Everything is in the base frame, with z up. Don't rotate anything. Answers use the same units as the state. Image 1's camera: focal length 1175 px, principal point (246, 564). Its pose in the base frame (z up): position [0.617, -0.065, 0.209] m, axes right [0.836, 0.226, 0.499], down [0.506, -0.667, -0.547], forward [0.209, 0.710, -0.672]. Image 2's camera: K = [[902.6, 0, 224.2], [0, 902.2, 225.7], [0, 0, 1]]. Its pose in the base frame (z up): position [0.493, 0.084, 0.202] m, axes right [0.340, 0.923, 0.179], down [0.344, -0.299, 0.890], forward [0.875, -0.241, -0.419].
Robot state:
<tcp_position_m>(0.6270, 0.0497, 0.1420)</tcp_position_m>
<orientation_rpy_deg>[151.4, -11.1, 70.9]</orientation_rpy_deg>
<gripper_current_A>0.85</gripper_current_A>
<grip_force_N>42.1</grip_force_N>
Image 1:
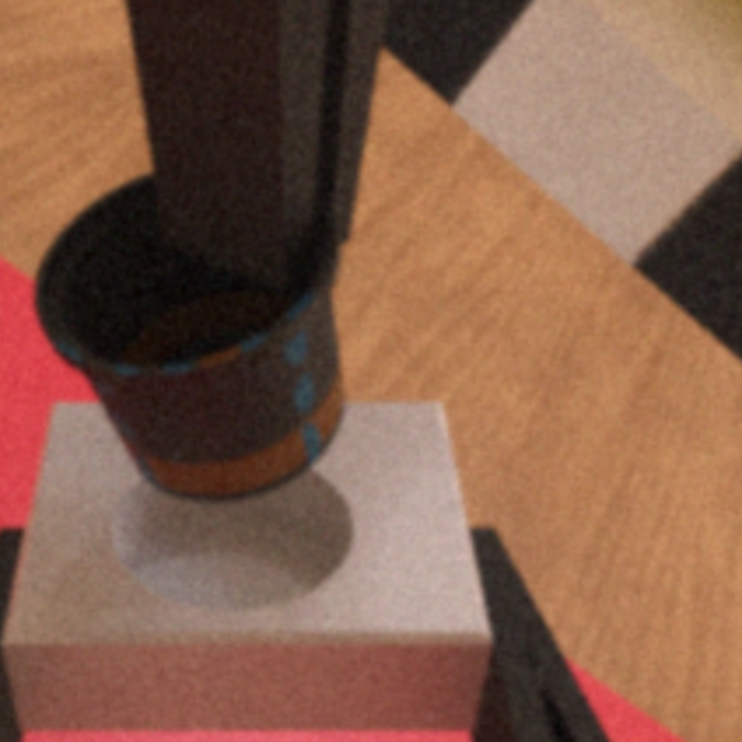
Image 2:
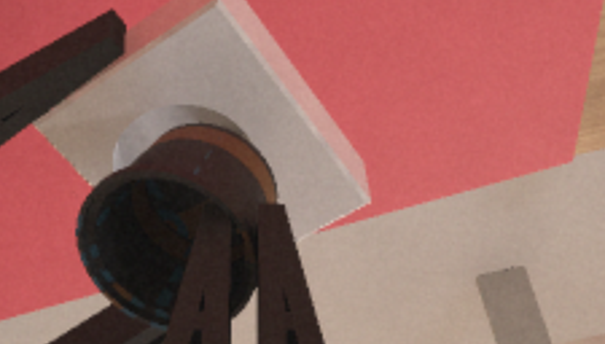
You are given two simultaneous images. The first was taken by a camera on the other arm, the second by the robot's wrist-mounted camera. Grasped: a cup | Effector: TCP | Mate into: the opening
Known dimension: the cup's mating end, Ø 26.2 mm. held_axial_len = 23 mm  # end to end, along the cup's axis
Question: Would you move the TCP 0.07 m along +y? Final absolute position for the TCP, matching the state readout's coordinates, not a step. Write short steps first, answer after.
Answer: Now at (0.6270, 0.0497, 0.1420)
Move by (0.0000, 0.0700, 0.0000)
x: 0.6270 + 0.0000 = 0.6270
y: 0.0497 + 0.0700 = 0.1197
z: 0.1420 + 0.0000 = 0.1420
So: (0.6270, 0.1197, 0.1420)
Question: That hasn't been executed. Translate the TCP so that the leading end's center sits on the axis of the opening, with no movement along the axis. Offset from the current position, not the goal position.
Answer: (0.0011, -0.0061, 0.0006)
